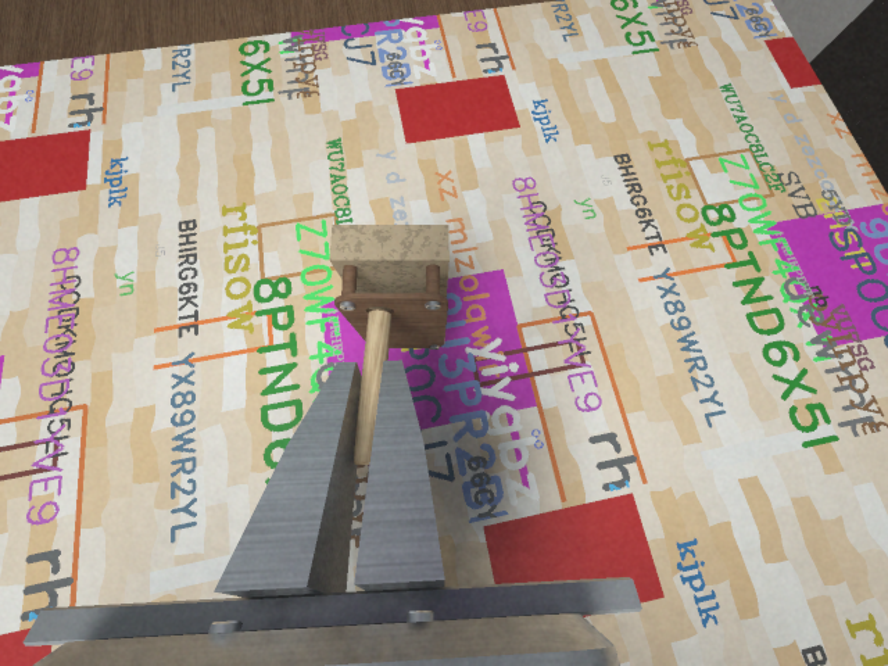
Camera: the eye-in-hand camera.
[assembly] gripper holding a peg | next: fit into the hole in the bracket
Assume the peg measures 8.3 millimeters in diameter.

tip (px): (380, 312)
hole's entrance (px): (380, 311)
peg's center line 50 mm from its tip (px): (366, 460)
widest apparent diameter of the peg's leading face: 17 px
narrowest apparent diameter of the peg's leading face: 7 px
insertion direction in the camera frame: [-0.01, -0.97, 0.26]
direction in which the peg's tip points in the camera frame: [0.03, -0.94, 0.35]
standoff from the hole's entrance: 2 mm
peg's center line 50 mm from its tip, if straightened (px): (375, 459)
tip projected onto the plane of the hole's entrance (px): (380, 306)
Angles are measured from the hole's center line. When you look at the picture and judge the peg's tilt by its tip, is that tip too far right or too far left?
The tip is too far right.
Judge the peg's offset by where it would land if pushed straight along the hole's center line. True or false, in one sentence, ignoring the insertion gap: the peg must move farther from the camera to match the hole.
True, it must move farther from the camera.
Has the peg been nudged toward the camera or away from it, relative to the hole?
Toward it
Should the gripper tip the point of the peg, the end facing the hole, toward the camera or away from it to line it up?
Toward the camera
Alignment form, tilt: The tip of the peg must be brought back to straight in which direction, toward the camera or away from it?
The tip must be brought back 5° toward the camera.
